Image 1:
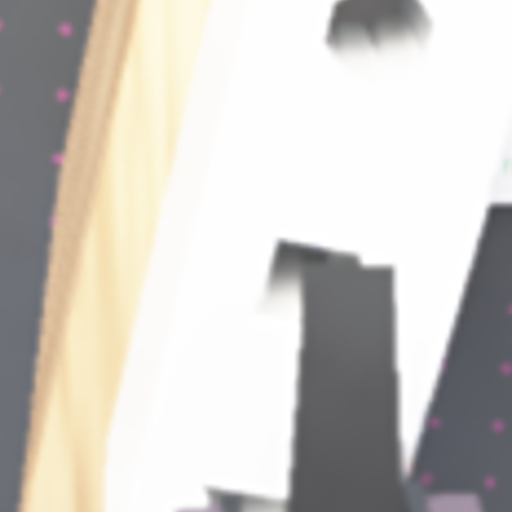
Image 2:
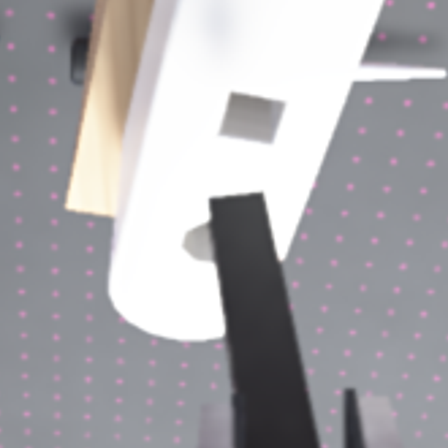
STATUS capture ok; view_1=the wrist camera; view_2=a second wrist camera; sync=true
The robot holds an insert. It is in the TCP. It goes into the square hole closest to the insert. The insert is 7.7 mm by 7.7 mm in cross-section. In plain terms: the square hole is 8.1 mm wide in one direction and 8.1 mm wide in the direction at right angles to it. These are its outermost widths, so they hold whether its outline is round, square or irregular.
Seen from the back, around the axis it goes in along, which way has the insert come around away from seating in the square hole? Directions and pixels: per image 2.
Counterclockwise

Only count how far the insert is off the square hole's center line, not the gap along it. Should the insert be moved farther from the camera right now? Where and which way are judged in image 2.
No

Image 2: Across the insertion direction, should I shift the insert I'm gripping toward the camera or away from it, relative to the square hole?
I should shift it toward the camera.

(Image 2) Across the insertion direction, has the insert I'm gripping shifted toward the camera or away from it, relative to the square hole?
It has shifted away from the camera.

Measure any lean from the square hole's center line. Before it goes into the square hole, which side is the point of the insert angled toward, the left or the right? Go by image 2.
It's angled toward the left.

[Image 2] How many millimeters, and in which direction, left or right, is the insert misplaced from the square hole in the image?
2.4 mm, left
